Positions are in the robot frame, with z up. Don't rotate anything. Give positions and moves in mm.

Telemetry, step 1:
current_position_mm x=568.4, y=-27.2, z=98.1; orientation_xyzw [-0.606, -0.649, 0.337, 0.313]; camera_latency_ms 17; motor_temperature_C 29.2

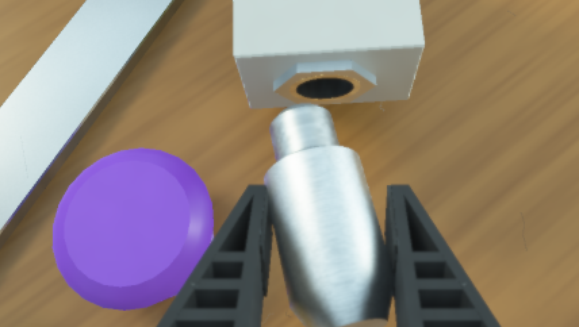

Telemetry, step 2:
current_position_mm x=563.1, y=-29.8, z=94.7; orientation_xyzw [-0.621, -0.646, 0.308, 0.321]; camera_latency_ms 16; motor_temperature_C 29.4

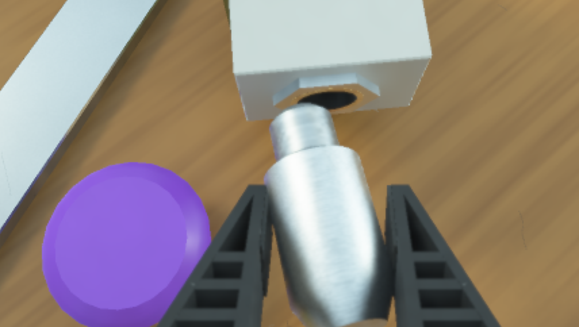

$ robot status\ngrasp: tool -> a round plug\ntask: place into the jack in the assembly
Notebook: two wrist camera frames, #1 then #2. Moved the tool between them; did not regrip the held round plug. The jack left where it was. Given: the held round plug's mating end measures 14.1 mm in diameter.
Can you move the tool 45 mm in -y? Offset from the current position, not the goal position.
x=0.0, y=-45.0, z=0.0
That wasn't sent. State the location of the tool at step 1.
x=568.4, y=-27.2, z=98.1
